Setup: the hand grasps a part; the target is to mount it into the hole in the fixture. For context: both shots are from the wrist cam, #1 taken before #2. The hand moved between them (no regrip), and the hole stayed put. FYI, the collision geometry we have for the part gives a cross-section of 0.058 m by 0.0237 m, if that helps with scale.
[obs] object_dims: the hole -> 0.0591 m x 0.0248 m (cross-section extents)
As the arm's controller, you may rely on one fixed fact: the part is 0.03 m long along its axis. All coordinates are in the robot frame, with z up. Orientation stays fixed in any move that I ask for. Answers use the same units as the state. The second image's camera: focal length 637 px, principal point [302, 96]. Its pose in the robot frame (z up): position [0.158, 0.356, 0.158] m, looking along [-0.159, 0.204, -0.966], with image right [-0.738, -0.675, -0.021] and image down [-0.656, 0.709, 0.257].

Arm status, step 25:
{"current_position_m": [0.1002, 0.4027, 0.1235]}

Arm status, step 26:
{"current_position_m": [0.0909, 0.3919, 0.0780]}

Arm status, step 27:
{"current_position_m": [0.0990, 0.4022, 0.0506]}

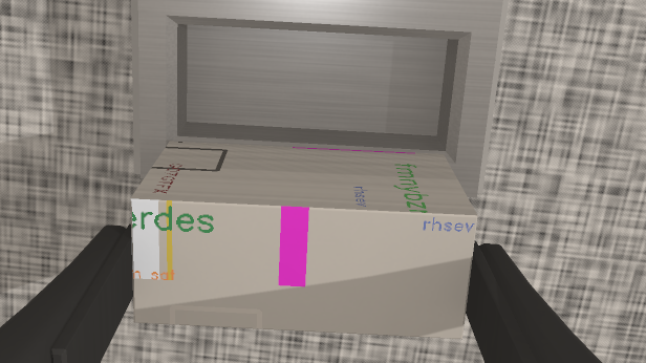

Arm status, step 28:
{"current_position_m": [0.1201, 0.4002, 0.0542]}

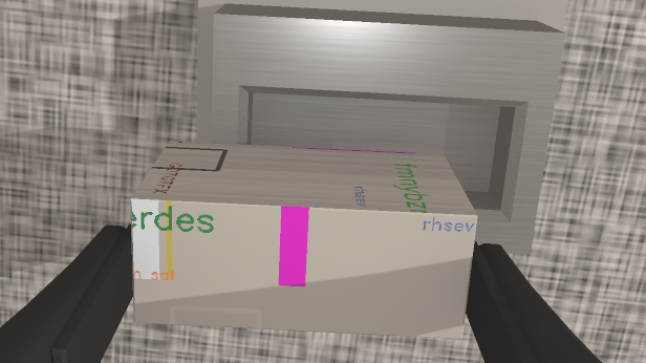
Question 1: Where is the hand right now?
[0.1201, 0.4002, 0.0542]

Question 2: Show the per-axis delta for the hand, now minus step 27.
[0.0211, -0.0020, 0.0036]

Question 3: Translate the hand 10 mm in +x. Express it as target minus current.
[0.0100, 0.0000, 0.0000]
